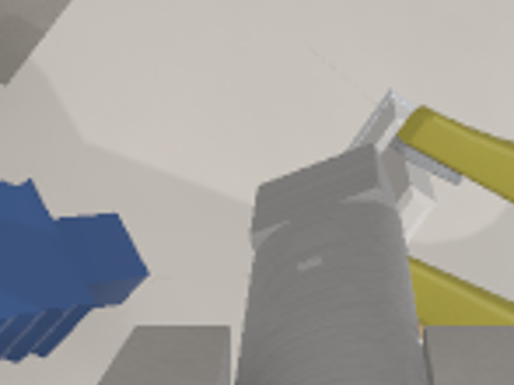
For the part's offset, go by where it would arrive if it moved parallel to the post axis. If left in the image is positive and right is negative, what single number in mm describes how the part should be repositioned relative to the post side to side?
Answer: -10.3 mm
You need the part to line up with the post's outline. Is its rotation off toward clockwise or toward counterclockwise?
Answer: It's off toward clockwise.
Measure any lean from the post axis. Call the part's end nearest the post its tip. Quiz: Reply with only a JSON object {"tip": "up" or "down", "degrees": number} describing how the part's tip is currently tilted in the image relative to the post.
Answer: {"tip": "up", "degrees": 3}
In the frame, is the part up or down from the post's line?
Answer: It's up from the line in the frame.
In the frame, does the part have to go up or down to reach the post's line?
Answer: It has to go down in the frame.
